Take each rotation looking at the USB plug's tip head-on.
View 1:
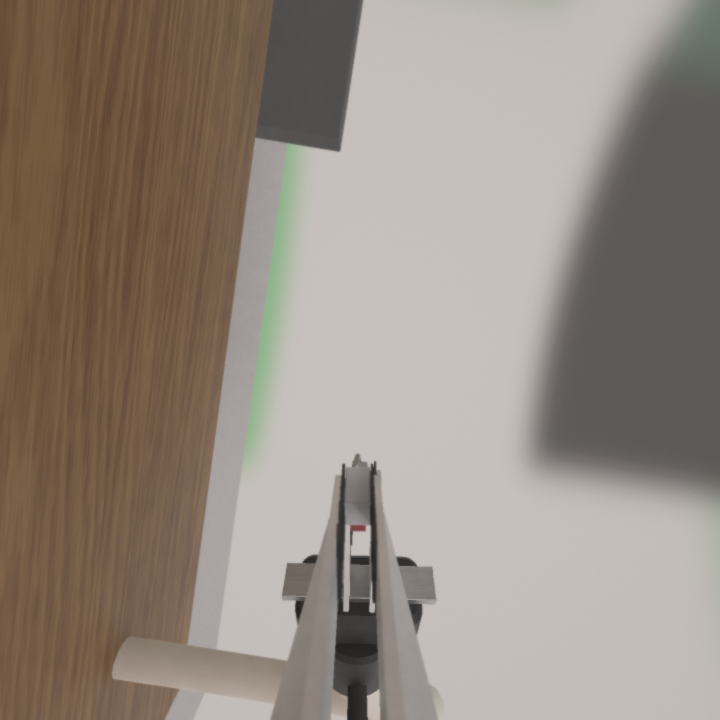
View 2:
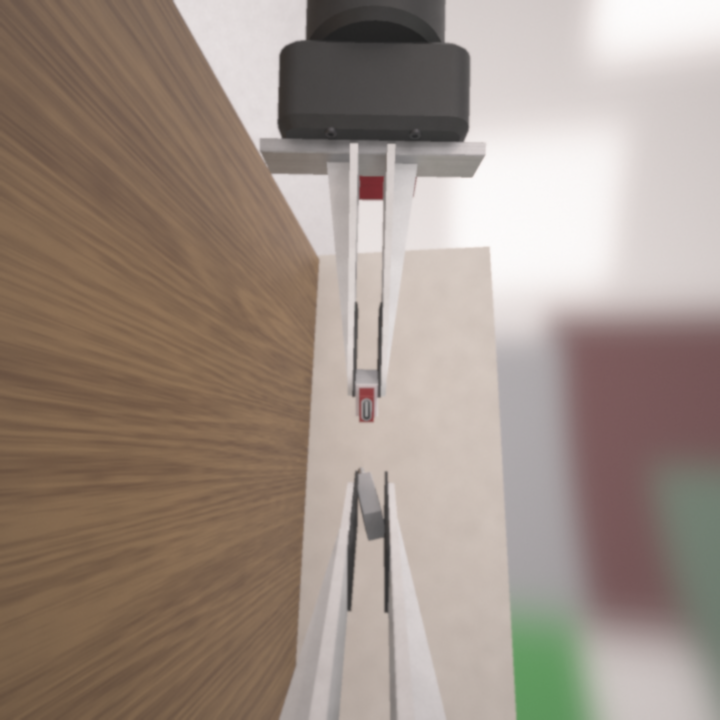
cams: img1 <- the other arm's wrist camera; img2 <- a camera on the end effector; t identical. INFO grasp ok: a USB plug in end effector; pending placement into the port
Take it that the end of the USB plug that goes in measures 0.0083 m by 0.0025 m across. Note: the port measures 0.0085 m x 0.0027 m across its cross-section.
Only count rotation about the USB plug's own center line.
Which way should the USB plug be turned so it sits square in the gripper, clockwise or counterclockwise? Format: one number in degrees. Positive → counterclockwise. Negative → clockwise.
+9
